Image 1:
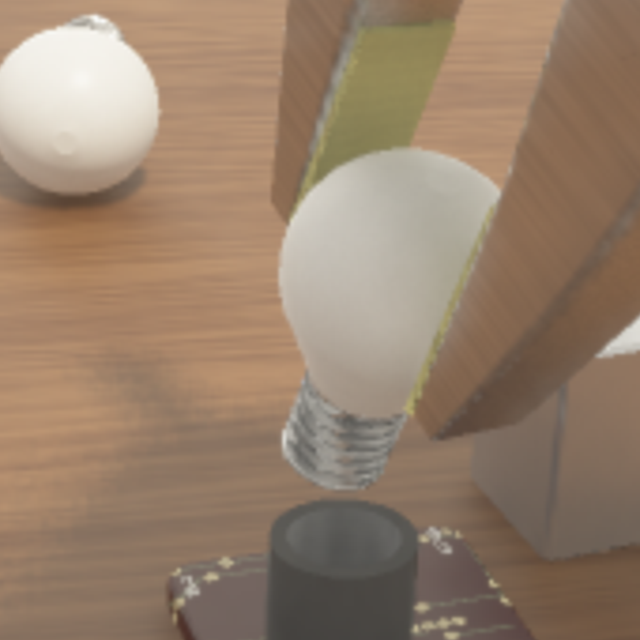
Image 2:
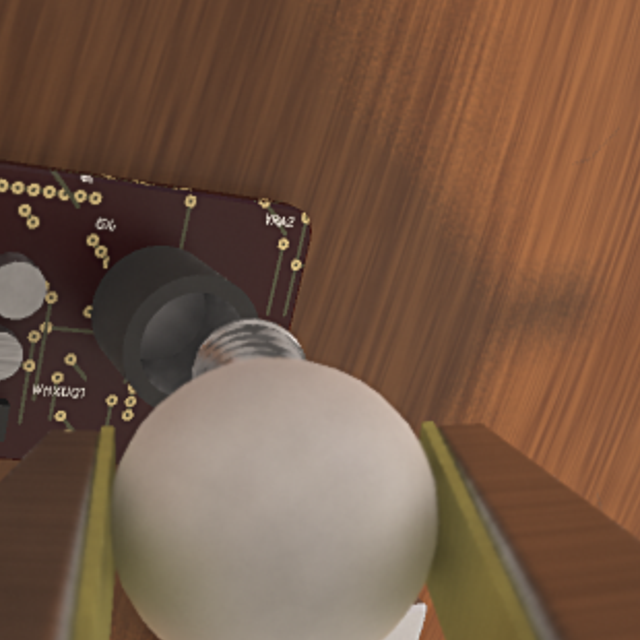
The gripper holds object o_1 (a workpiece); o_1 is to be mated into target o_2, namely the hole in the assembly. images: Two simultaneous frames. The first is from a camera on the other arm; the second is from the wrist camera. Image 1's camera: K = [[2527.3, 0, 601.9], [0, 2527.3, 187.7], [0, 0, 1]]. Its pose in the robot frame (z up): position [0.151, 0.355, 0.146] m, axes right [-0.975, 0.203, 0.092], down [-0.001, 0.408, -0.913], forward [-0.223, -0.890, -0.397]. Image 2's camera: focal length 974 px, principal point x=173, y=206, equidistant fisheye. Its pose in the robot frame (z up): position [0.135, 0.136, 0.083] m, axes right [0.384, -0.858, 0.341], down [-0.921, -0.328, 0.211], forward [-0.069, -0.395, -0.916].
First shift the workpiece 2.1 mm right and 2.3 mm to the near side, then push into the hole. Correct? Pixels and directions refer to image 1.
No. Tilt the workpiece's back end 14° left and 15° to the far side, pivoting on its leading end. Then make that move, and slide it straight in.
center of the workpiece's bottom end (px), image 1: x=332, y=454
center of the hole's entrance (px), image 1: x=344, y=537
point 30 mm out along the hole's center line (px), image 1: x=356, y=328
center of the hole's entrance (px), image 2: x=193, y=346
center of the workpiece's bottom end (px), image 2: x=249, y=368
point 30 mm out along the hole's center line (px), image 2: x=298, y=443
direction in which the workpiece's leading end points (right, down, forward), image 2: [0.00, -0.29, 0.96]
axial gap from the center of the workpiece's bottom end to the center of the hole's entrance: 10.8 mm
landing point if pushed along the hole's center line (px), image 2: x=215, y=338
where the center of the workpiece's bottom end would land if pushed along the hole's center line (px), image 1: x=328, y=527
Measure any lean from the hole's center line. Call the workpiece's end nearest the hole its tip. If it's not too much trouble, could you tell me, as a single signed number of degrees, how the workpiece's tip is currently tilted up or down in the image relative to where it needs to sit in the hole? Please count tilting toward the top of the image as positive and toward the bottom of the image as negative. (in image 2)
+4°
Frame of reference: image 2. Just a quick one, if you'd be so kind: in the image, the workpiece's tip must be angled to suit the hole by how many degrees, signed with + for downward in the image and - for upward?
+4°
